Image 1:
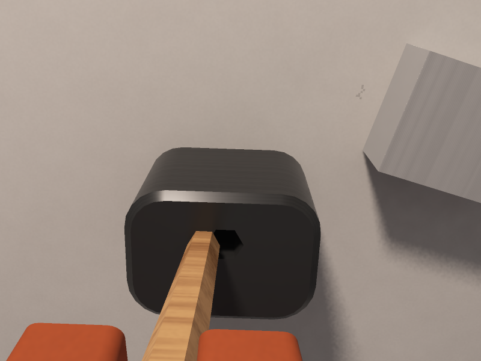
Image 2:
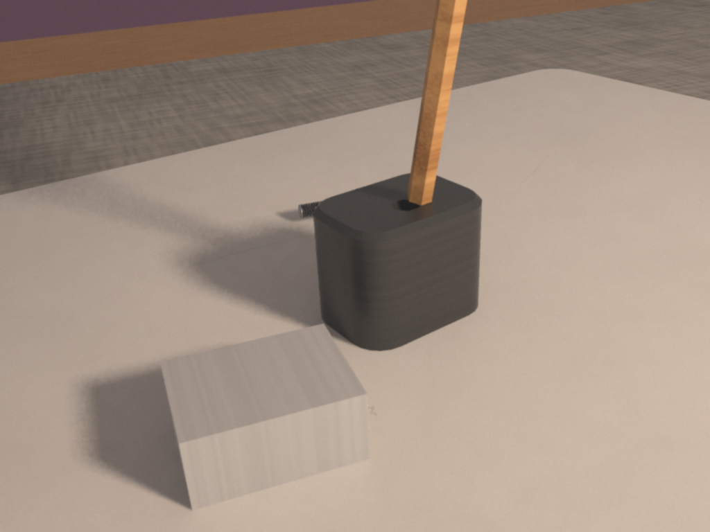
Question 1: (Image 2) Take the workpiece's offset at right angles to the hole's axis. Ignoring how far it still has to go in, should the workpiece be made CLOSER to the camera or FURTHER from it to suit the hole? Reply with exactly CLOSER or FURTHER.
CLOSER

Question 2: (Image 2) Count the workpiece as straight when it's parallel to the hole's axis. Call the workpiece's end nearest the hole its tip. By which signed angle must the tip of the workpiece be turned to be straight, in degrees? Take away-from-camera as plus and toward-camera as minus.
-10.8°

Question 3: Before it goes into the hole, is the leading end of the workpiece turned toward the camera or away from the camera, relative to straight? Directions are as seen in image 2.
away

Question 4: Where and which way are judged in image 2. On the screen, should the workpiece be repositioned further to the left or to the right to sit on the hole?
It should be repositioned further to the left.

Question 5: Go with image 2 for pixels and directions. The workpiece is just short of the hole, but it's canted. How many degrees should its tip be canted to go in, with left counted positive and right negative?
-8.0°

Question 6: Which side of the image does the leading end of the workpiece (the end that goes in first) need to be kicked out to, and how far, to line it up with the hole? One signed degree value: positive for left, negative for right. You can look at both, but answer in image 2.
-8.0°
